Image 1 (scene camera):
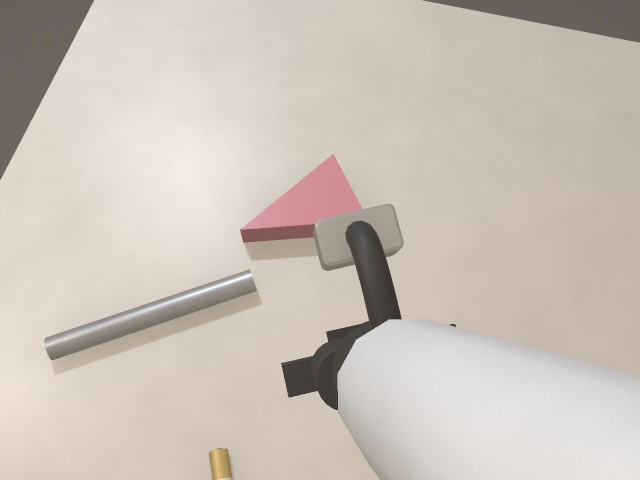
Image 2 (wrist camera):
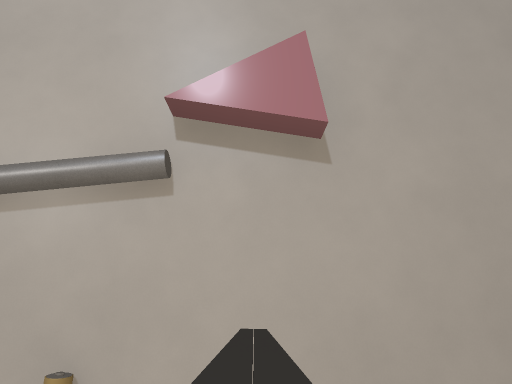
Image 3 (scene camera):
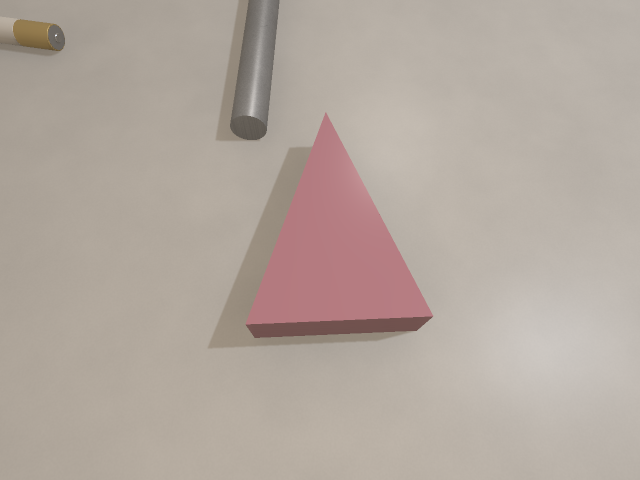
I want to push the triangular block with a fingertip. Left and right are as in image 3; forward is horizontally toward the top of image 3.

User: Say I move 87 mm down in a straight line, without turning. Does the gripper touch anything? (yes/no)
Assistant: no
